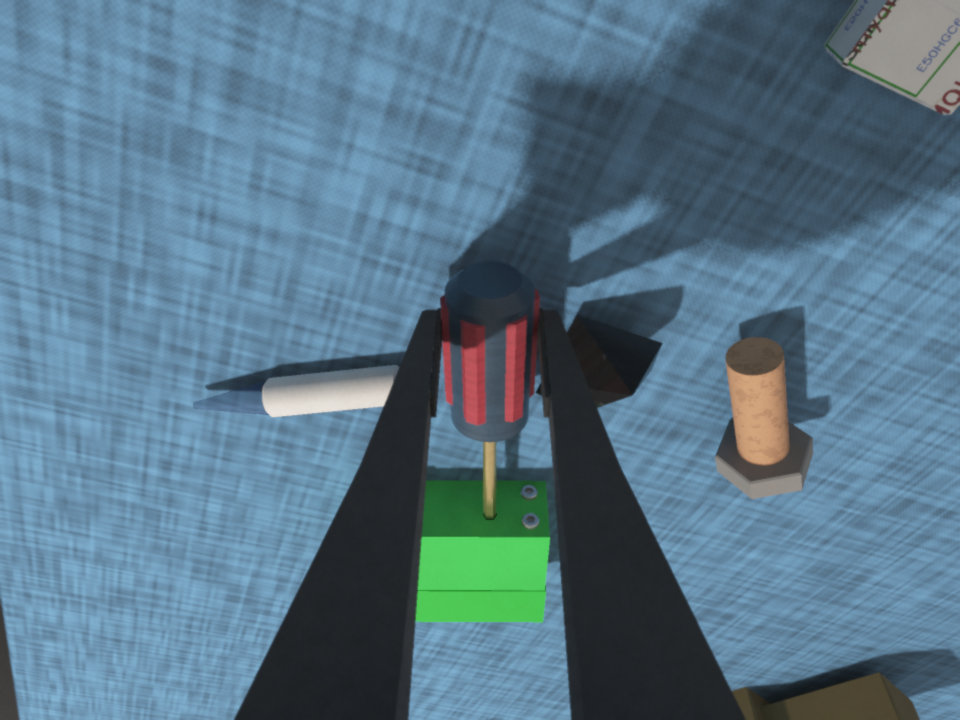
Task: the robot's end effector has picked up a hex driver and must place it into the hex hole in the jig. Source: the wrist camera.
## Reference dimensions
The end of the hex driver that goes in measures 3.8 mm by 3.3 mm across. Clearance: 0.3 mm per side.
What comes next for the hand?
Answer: It's lined up and straight, so guide it straight in.
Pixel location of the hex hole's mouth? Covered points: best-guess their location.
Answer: (489, 514)
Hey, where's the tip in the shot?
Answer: (489, 514)
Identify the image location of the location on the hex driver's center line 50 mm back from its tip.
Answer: (489, 396)
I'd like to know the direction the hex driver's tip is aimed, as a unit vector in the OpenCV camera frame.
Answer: [0.01, 0.75, 0.67]
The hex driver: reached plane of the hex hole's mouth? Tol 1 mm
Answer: Yes
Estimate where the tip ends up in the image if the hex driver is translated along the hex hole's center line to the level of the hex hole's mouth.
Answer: (489, 514)
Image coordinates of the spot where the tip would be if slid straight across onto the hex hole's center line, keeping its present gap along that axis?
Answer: (489, 514)
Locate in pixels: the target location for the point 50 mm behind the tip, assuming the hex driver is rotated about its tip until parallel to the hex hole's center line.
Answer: (489, 396)
